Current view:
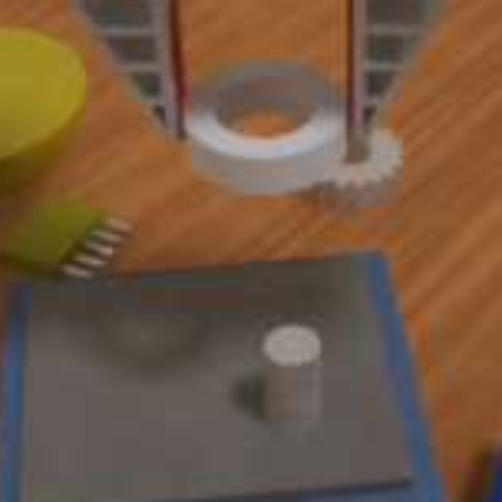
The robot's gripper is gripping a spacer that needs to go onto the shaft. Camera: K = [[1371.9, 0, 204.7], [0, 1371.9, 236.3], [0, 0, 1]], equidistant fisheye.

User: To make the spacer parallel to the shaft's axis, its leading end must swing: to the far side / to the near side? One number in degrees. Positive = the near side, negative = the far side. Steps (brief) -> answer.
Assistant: If it were straight, the spacer would be seen about 54° from end-on
It's seen about 52° from end-on
Its rear end leans 54 - 52 = 2° to the near side, so its leading end points to the far side
Answer: 2
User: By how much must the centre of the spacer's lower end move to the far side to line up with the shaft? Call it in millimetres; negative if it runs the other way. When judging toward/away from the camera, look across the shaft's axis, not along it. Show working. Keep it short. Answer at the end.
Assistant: Leading end at (266, 144), shaft at (292, 345)
Gap along the axis ≈ 44.4 mm
Pushed straight on, it lands at (272, 328)
Its miss has a component of 17.3 px to the far side
Scale that way ≈ 3.59 px/mm
Offset = 17.3 / 3.59 = 4.8 mm
Answer: -4.8
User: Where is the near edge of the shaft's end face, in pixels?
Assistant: (292, 365)
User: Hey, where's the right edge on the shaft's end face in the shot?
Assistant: (320, 344)
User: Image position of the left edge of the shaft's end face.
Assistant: (264, 345)
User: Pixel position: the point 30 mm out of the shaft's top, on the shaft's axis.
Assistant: (289, 224)
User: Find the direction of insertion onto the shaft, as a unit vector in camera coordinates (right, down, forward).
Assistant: [0.06, 0.77, 0.64]
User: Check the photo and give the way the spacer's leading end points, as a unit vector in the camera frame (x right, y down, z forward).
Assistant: [0.06, 0.74, 0.67]
